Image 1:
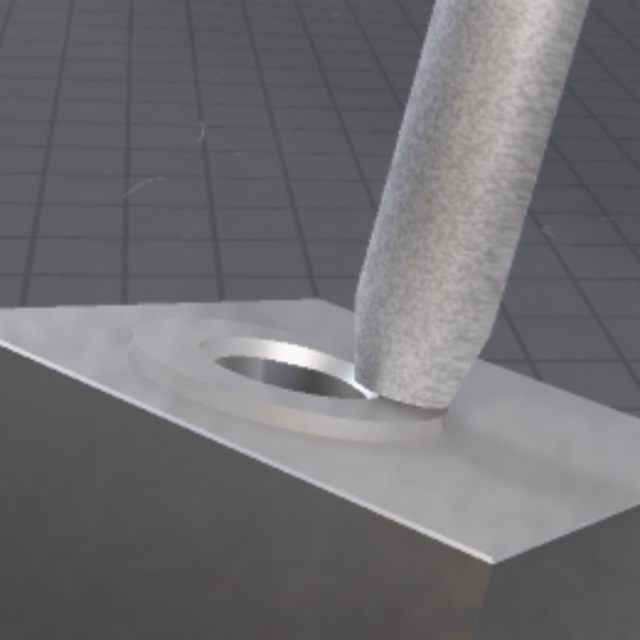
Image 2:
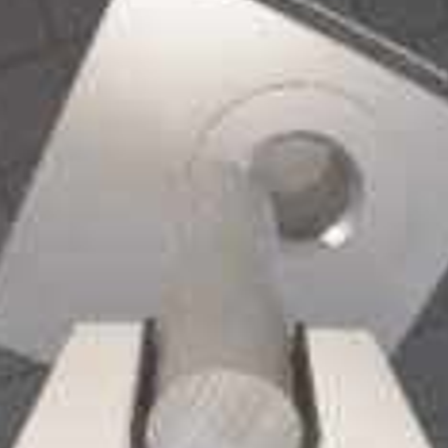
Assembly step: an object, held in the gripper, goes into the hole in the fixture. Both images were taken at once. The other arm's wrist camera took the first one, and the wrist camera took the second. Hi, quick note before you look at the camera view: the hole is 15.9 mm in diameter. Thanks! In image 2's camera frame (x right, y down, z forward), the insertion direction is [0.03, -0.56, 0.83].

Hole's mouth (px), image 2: [298, 194]
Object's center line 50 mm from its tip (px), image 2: [223, 372]
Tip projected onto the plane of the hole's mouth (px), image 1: [400, 395]
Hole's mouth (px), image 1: [293, 366]

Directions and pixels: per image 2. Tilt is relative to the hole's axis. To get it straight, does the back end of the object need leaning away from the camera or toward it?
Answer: Toward the camera

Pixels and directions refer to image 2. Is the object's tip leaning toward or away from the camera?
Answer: It's leaning toward the camera.
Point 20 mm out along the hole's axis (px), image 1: [340, 169]
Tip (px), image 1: [401, 392]
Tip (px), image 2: [222, 193]
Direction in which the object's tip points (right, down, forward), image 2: [0.05, -0.59, 0.80]
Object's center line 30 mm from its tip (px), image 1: [485, 94]
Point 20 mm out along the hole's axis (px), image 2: [314, 243]

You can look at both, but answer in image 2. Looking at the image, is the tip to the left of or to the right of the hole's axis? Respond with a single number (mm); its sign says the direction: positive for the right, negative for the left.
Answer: -11

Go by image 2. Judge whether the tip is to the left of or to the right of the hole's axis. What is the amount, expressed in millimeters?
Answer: Left, 11 mm
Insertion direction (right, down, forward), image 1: [-0.25, 0.94, 0.24]
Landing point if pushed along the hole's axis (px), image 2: [222, 193]

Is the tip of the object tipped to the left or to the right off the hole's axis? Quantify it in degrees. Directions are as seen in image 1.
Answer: Left, 1 degree

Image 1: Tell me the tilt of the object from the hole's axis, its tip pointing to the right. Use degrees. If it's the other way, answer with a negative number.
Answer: -1
